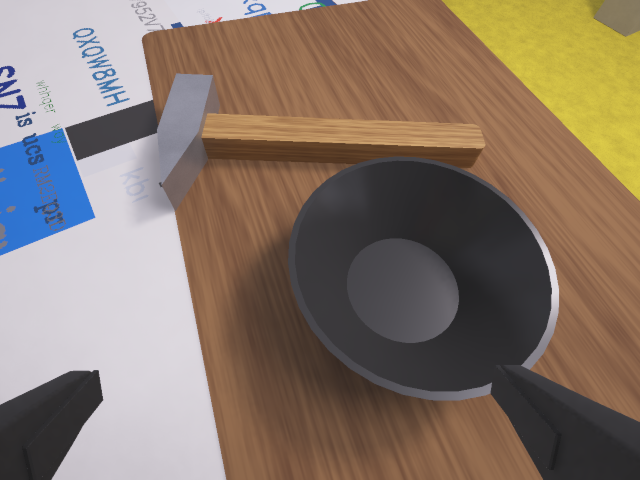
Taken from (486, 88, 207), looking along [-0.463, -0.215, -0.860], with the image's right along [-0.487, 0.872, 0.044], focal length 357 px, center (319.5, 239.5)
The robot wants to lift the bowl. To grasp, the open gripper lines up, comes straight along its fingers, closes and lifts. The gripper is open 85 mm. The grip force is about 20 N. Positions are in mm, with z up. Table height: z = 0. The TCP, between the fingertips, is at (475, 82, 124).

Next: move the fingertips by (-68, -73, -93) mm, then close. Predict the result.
It swings in the fingers, since they grip too far from its center of mass.

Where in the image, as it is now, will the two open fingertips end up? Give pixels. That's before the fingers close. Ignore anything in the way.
(177, 231) and (326, 232)

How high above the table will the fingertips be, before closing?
31 mm

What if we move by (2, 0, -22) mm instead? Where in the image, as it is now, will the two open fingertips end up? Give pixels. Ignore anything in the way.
(135, 406) and (453, 400)

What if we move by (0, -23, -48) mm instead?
(118, 370) and (365, 367)

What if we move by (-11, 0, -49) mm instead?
(196, 376) and (437, 373)

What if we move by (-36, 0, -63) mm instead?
(243, 327) and (445, 326)
